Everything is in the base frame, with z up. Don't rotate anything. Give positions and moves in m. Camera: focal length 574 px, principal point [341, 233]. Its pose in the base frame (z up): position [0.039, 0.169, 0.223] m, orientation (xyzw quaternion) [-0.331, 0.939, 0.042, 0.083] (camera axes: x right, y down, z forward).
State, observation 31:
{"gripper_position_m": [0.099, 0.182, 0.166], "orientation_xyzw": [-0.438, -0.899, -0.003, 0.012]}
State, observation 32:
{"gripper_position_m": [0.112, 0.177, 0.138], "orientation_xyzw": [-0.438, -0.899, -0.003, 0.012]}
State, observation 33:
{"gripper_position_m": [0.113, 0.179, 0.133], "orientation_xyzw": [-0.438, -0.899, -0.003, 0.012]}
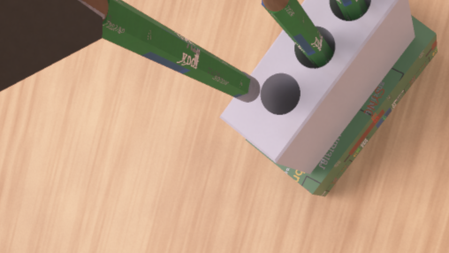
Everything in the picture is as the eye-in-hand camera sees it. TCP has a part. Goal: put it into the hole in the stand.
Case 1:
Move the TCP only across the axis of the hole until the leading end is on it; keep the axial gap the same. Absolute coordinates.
[0.107, 0.174, 0.133]

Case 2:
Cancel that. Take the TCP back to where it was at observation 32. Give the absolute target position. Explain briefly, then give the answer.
Now at [0.113, 0.179, 0.133]
Move by [-0.001, -0.002, 0.005]
x: 0.113 - 0.001 = 0.112
y: 0.179 - 0.002 = 0.177
z: 0.133 + 0.005 = 0.138
Answer: [0.112, 0.177, 0.138]

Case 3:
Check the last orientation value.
[-0.438, -0.899, -0.003, 0.012]
